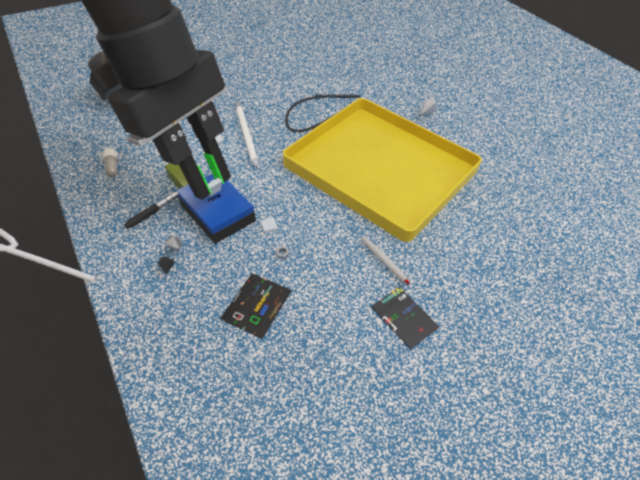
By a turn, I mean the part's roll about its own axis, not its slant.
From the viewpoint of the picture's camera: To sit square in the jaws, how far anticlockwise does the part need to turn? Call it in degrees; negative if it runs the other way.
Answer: +5
